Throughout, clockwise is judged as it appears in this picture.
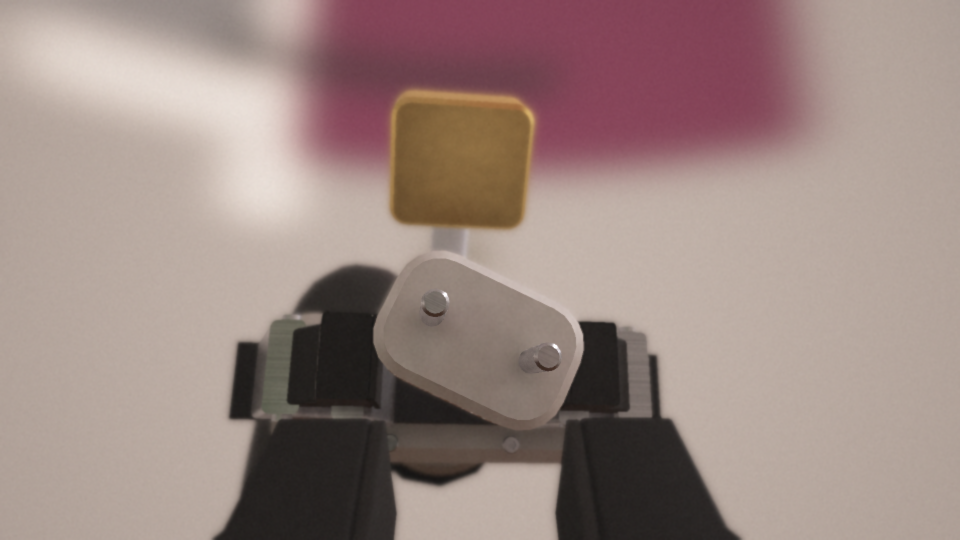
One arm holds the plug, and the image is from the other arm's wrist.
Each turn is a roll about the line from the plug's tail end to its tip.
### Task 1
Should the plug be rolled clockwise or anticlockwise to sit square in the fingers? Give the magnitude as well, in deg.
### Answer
anticlockwise, 24°
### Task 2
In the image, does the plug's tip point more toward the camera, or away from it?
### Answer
toward
